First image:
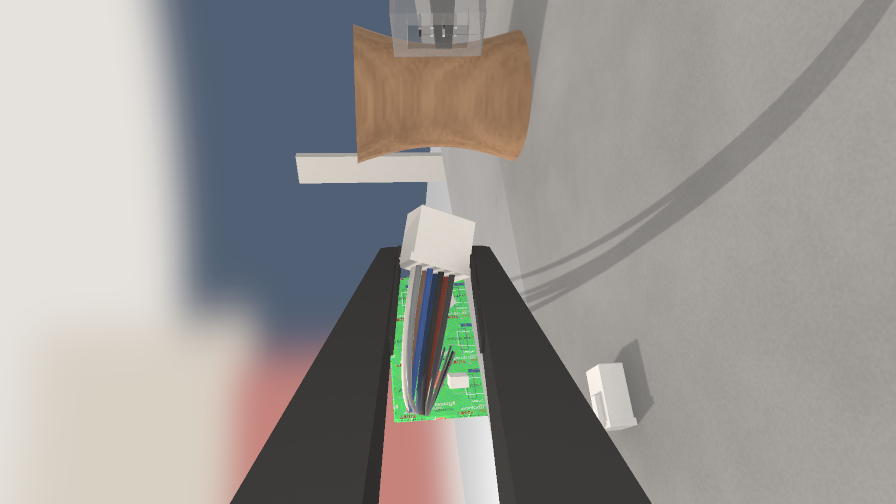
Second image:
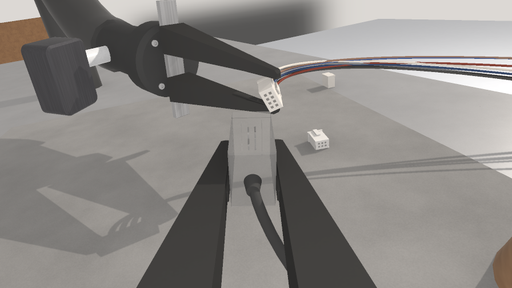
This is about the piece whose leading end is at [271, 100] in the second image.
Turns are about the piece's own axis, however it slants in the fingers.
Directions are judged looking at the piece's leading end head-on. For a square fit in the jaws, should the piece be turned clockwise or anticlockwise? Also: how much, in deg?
27° clockwise
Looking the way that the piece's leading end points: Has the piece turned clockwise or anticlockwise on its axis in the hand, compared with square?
Clockwise
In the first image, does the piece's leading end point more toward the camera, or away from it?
Away
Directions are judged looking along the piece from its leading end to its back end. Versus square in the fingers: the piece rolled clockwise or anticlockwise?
Anticlockwise
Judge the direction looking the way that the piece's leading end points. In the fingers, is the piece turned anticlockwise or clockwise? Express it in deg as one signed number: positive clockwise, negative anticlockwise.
27
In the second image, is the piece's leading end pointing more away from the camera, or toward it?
Toward
